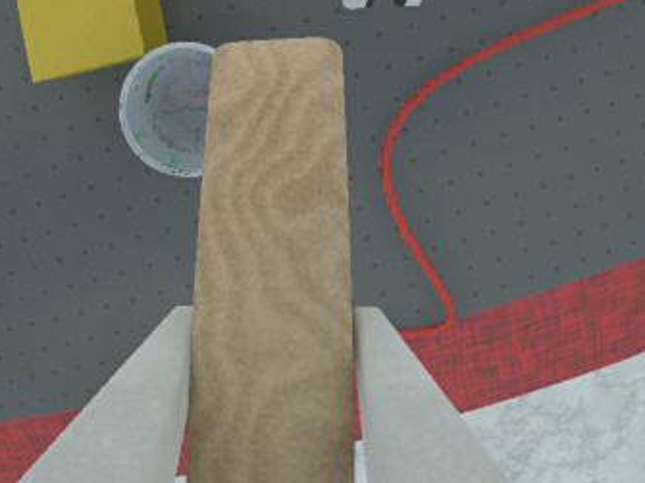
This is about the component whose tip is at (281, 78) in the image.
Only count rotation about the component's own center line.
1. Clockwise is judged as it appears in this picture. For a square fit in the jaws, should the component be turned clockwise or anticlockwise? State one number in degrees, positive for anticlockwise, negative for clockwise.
-5
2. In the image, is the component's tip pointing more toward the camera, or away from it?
Away
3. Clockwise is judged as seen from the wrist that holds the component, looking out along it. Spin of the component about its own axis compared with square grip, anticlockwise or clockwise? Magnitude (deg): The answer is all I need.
5 deg anticlockwise
